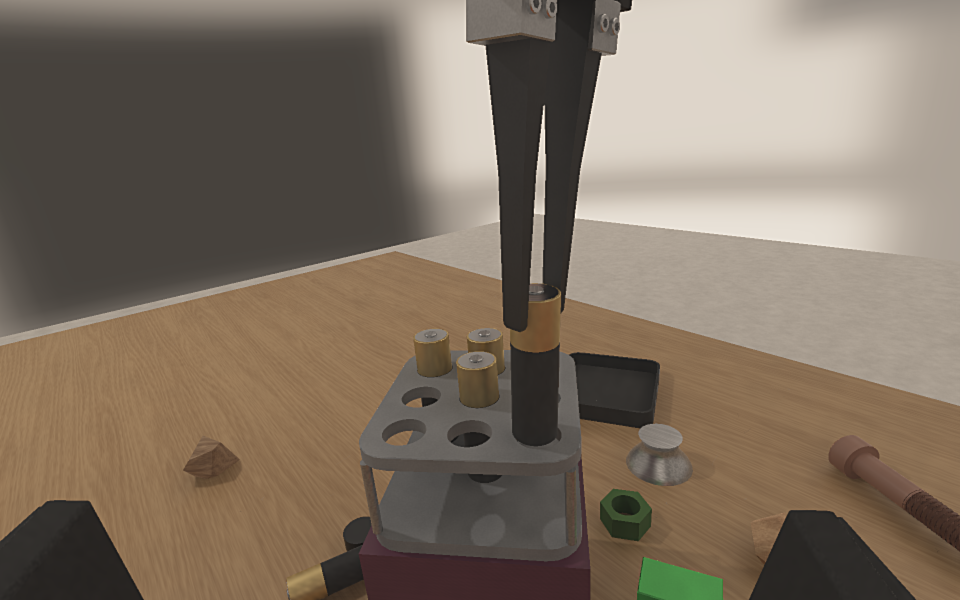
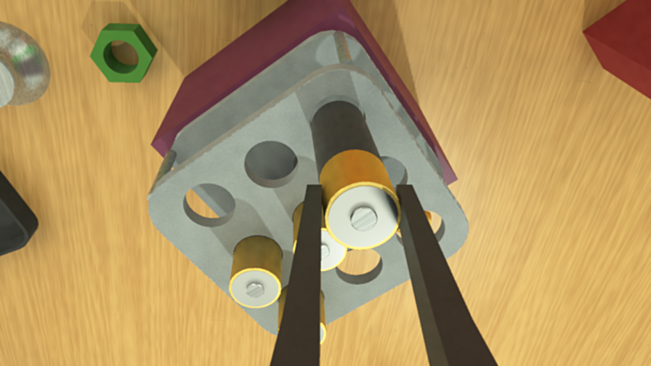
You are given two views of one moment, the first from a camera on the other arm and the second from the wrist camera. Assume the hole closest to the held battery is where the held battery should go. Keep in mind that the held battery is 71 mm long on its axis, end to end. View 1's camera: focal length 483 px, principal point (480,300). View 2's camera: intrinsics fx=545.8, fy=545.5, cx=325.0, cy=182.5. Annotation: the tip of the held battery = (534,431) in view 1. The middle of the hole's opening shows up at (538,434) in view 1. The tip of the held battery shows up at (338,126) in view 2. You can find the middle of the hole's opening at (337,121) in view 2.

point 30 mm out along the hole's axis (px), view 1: (535,377)
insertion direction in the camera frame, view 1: [0.08, 0.94, 0.33]
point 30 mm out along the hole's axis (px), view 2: (344,157)
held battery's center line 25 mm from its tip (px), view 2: (345,152)
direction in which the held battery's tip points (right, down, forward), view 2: [-0.08, -0.44, 0.89]
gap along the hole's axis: 0.9 mm
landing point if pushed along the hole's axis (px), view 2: (338,125)
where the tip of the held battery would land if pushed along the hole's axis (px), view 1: (534,433)
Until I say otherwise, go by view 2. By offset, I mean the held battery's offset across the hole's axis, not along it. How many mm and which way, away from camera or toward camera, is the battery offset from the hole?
1.8 mm away from the camera.
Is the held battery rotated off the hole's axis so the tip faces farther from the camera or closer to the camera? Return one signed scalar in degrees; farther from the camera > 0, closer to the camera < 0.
+4
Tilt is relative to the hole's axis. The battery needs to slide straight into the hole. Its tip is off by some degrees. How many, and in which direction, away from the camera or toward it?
4 degrees, away from the camera.
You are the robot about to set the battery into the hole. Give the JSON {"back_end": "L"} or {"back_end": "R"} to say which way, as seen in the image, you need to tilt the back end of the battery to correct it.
{"back_end": "L"}
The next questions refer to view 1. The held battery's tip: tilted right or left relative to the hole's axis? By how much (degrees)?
2° left
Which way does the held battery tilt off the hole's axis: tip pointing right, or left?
left
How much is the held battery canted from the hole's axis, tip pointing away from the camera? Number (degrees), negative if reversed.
+3
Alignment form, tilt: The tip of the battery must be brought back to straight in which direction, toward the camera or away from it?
The tip must be brought back 3° toward the camera.
